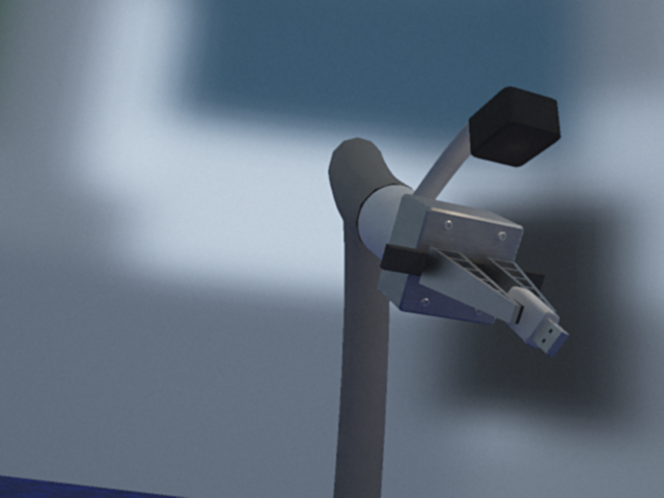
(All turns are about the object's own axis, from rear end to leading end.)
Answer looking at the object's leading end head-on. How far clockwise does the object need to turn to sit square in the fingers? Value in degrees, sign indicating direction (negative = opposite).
-16
